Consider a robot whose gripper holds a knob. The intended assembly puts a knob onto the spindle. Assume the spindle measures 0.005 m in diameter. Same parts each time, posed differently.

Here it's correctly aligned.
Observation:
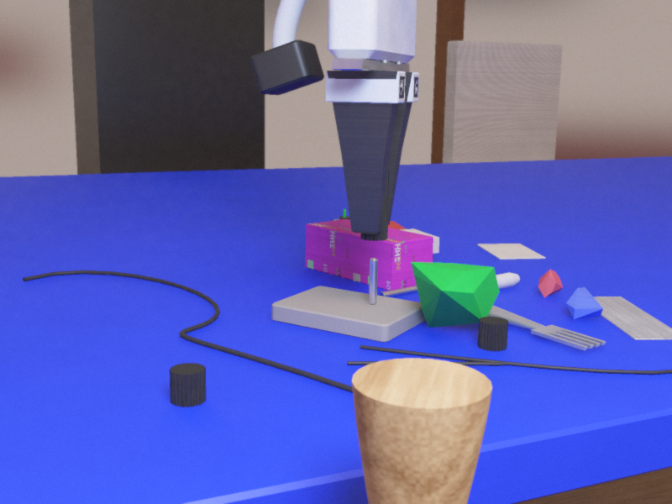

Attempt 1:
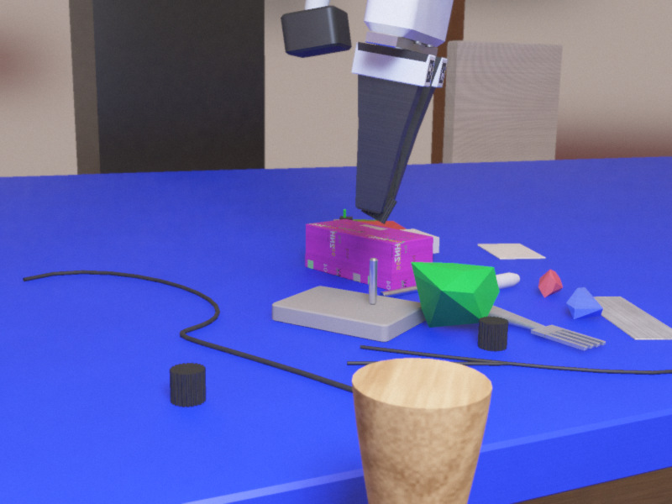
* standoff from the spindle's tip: 25.2 mm

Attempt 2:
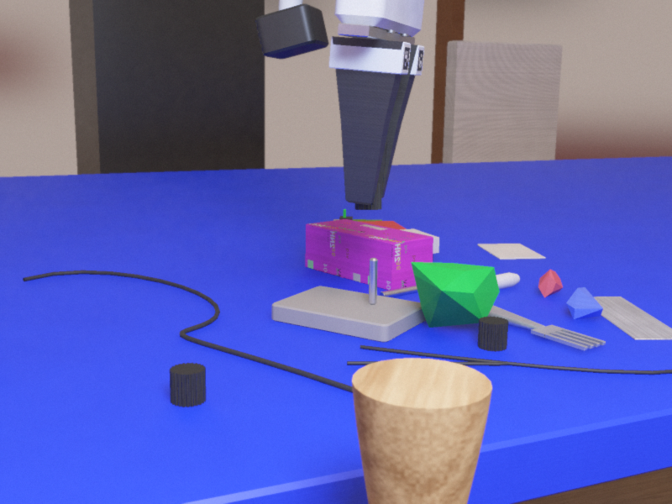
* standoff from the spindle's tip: 29.6 mm

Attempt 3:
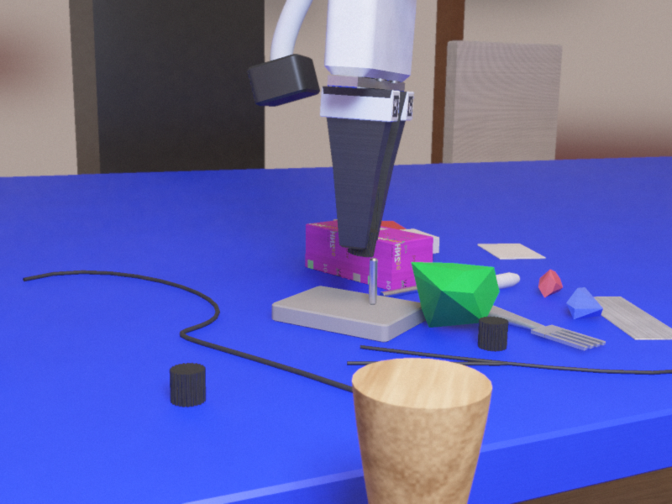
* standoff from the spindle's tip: 2.2 mm

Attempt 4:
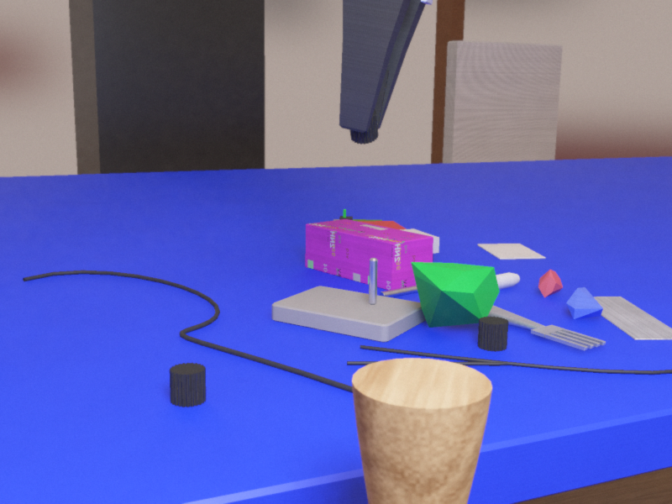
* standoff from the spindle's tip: 73.2 mm

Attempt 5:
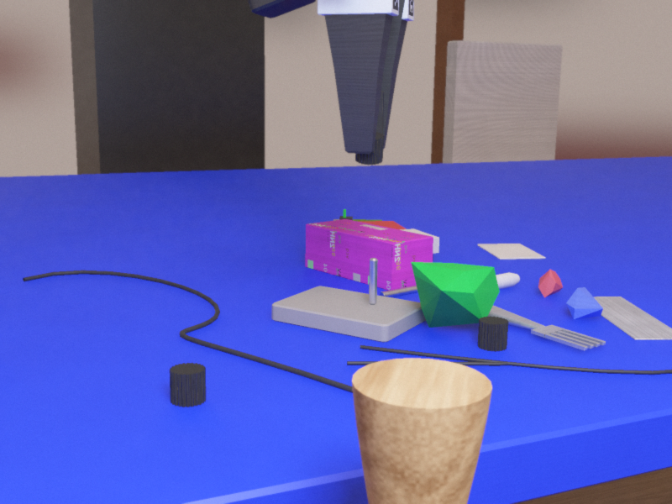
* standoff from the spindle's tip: 59.0 mm

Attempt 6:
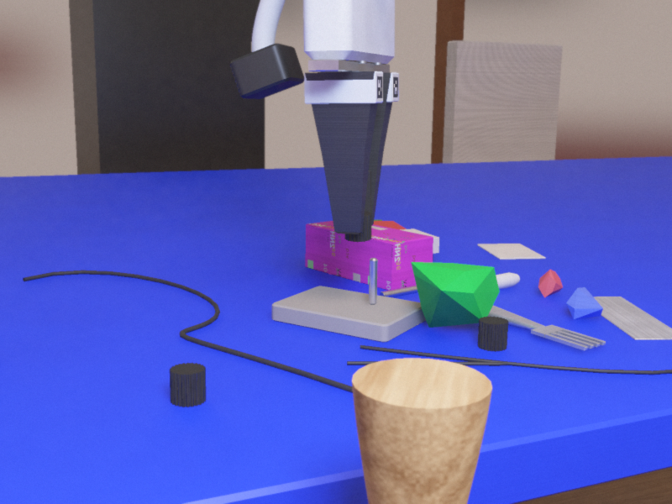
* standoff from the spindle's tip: 11.5 mm
